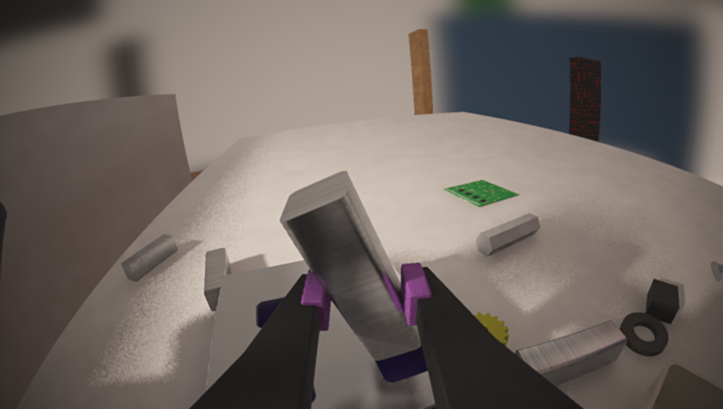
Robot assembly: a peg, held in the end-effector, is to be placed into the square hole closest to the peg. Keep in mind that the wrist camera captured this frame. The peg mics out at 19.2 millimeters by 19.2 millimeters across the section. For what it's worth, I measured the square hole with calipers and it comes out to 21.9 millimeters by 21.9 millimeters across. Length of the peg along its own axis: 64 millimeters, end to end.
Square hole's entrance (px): (402, 356)
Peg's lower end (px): (394, 335)
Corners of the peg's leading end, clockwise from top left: (369, 324), (414, 309), (423, 346), (372, 362)
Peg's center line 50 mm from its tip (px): (336, 234)
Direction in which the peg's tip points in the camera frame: [0.39, 0.82, 0.42]
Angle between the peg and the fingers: 85°
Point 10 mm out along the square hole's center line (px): (402, 340)
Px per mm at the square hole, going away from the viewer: 1.8
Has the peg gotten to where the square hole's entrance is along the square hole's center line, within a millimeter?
No
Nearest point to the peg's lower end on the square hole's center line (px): (402, 333)
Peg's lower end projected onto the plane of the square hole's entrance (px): (395, 358)
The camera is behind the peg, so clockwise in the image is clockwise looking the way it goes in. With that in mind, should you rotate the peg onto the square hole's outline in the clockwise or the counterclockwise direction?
Rotate it in the counterclockwise direction.
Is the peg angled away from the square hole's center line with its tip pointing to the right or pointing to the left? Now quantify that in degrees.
Right, 18°
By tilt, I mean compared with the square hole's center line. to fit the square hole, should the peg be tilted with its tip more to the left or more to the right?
left
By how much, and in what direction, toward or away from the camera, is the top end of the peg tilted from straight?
6° toward the camera
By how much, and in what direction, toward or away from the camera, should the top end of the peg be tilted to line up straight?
6° away from the camera
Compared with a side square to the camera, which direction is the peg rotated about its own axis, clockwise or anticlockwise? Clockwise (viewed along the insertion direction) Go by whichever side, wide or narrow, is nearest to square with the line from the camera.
Clockwise
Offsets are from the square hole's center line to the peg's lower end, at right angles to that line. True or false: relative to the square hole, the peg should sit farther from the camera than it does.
True
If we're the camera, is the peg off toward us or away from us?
toward us
